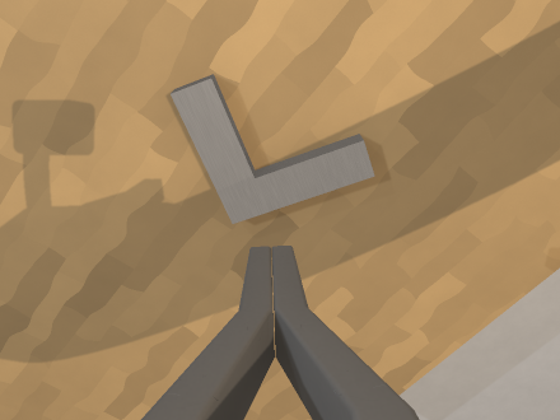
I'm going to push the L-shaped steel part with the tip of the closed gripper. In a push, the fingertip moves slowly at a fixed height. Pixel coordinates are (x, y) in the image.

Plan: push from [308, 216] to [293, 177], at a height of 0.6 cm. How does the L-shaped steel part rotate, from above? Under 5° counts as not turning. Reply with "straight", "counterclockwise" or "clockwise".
counterclockwise

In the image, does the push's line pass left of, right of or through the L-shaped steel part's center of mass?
Right of it

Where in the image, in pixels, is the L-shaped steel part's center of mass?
[263, 161]

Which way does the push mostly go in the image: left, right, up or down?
up
